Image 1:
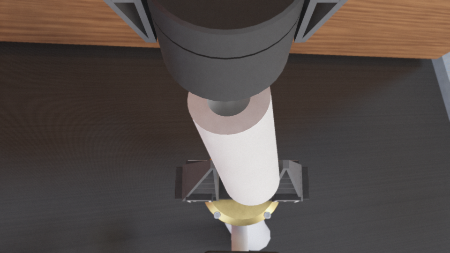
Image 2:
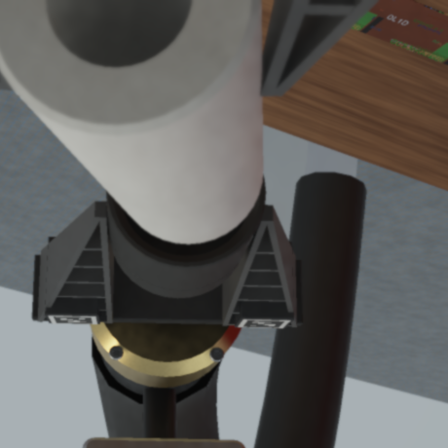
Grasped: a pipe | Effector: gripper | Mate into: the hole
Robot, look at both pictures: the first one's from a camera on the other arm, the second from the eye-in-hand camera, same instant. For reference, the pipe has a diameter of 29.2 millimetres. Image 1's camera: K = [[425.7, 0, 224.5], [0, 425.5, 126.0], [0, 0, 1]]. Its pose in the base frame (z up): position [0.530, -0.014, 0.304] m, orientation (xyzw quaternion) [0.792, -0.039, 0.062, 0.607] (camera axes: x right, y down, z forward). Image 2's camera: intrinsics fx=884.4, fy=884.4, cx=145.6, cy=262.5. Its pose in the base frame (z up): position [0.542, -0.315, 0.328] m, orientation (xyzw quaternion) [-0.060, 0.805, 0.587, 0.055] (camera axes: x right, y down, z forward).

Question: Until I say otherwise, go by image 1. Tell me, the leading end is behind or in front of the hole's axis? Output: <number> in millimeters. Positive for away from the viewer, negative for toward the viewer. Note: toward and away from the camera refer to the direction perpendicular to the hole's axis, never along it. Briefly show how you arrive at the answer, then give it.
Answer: Image 1: leading end at [228, 96], hole at [225, 43]
Image 2: leading end at [189, 170], hole at [186, 190]
Let g be the gap along the axis, d the offset away from image 1's camera, and s the offset to the right in image 1
s ≈ 1.2 mm
In image 1 it looks 18.2 mm out along the axis: 0.51 g - 0.86 d + 0.01 s = 18.2
In image 2 it looks 3.9 mm out along the axis: 0.32 g + 0.93 d - 0.18 s = 3.9
Solving: g = 27.3 mm, d = -5.0 mm
Final answer: -5.0
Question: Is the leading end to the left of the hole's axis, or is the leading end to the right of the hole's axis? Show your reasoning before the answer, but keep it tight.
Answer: Leading end at [228, 96], hole at [225, 43]
Gap along the axis ≈ 27.4 mm
Pushed straight in, it lands at [229, 58]
Its miss has a component of 4.1 px to the right
Scale that way ≈ 3.48 px/mm
Offset = 4.1 / 3.48 = 1.2 mm
Final answer: right
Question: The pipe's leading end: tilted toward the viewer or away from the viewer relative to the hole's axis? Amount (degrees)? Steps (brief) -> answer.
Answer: Leading end at [228, 96]
50 mm back along its center line: [244, 152]
If it were straight, that would be at [227, 140]
The difference has a component of 12.9 px toward the viewer
At about 2.11 px/mm, that's 12.9 / 2.11 = 6.1 mm
Its rear end leans asin(6.1 / 50) = 7° that way, so its leading end points away from the viewer
Final answer: 7° away
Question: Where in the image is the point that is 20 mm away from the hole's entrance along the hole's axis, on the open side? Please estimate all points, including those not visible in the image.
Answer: [225, 74]
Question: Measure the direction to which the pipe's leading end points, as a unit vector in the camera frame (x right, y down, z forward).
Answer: [-0.15, -0.44, -0.88]
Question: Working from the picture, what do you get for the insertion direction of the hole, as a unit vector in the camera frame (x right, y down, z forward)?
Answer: [0.00, -0.33, -0.94]
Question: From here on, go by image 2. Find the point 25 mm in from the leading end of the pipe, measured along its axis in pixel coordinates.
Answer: [176, 139]
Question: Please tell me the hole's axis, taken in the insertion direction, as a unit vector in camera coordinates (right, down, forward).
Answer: [-0.02, 0.23, 0.97]
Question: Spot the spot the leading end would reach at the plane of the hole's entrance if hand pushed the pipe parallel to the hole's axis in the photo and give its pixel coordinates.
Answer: [181, 210]
